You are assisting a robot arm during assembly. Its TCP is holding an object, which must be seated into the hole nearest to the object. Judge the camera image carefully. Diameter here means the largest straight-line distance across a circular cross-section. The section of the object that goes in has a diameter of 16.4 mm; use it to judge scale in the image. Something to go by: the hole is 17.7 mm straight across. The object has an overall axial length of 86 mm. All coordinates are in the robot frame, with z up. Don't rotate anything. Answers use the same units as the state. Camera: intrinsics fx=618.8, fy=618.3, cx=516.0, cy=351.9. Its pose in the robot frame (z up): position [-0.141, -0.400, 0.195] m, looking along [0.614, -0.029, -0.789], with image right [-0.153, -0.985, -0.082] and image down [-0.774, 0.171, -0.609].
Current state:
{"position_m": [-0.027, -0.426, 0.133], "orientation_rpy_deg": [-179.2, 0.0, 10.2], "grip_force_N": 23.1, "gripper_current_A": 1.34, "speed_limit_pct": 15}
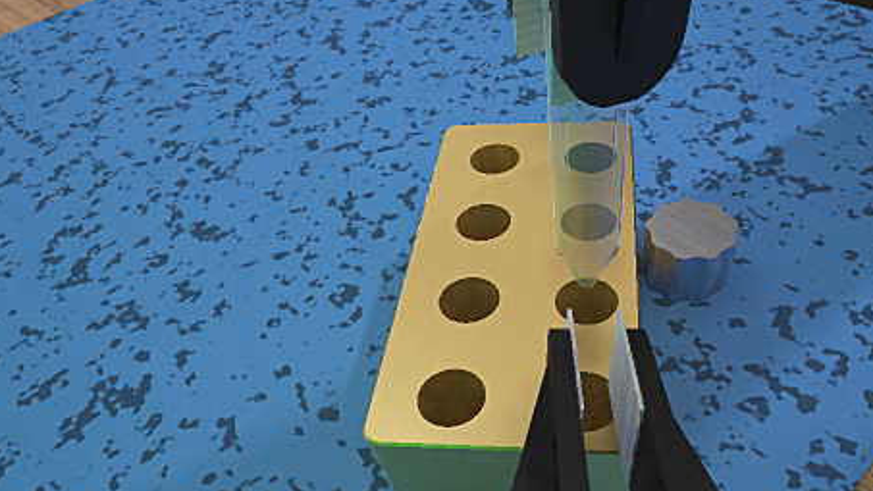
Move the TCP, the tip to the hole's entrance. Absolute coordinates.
[-0.027, -0.426, 0.126]
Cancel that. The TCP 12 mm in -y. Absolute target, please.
[-0.027, -0.438, 0.133]
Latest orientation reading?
[-179.2, 0.0, 10.2]
